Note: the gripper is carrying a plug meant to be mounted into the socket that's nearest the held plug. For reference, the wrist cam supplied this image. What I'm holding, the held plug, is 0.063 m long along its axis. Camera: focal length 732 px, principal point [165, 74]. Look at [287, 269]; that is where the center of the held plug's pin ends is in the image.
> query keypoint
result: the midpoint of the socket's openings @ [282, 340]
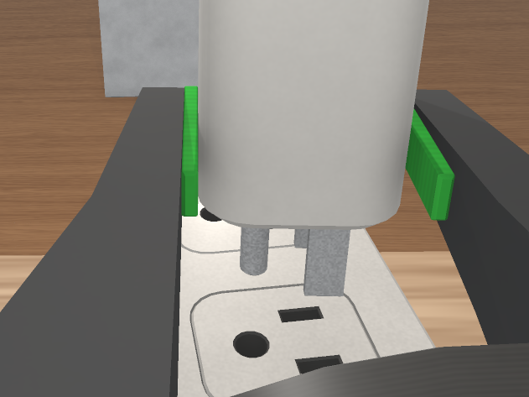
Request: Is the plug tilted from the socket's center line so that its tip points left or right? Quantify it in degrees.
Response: Left, 1.3°

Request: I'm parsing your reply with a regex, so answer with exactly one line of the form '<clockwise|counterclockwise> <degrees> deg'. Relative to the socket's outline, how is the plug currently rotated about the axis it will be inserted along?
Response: clockwise 8.1 deg

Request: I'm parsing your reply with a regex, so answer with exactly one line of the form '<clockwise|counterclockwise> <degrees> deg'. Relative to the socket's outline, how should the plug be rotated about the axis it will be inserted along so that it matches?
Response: counterclockwise 8.1 deg

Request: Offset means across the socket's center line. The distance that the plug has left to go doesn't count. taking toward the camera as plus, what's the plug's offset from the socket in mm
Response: +1 mm

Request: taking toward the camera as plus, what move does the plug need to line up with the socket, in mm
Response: -1 mm
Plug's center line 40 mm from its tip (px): [302, 55]
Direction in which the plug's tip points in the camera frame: [0.01, 0.91, 0.40]
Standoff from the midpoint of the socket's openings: 17 mm
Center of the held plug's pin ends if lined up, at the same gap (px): [285, 265]
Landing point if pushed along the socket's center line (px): [283, 345]
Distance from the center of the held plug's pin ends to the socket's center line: 1 mm
